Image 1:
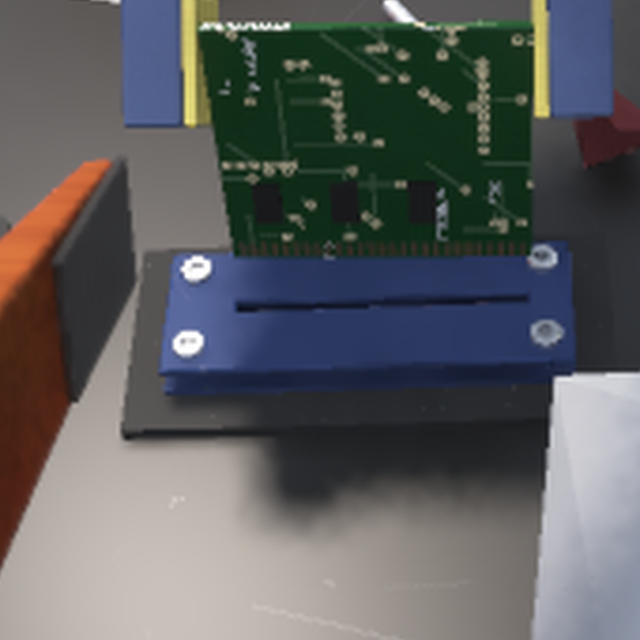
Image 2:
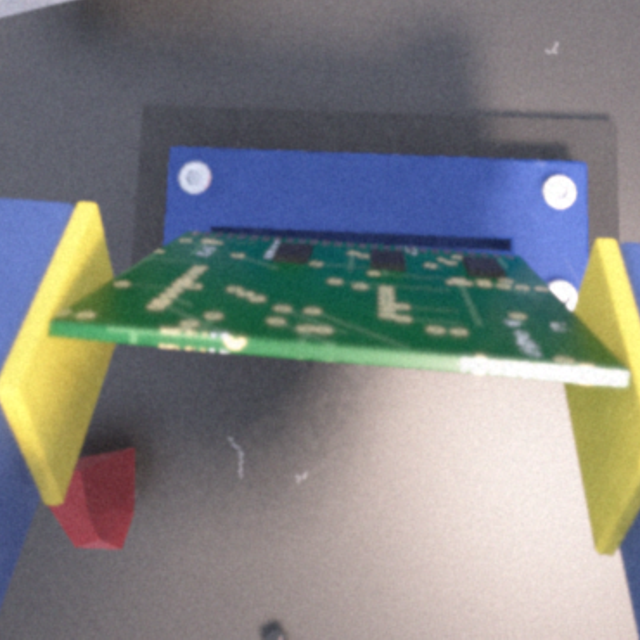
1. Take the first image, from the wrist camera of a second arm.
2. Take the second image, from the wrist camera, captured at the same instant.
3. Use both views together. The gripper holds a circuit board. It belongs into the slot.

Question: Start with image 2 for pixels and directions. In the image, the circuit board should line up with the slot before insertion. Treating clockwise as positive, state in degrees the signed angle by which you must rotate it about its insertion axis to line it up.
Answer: -2°
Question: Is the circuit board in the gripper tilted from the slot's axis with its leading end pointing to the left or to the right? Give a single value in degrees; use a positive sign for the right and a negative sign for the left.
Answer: 1
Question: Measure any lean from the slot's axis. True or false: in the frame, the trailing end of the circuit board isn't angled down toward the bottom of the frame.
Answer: False
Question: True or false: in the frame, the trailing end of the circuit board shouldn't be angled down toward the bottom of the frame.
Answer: True
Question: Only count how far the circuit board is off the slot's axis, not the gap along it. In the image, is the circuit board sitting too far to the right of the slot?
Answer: No
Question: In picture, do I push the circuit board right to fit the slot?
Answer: Yes
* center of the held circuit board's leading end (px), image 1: (382, 254)
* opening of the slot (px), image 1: (381, 301)
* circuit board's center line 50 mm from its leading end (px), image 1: (366, 48)
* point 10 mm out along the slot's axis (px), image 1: (377, 267)
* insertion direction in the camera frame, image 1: [0.02, 0.66, 0.75]
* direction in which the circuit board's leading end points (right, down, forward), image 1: [0.01, 0.69, 0.72]
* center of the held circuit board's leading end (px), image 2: (350, 247)
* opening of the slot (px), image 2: (358, 238)
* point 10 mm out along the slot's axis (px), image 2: (358, 246)
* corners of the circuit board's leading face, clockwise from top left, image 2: (193, 230), (514, 254), (514, 264), (192, 240)
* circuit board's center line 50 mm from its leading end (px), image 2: (332, 336)
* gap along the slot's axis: 14 mm
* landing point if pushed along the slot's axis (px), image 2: (352, 236)
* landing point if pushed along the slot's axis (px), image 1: (387, 302)
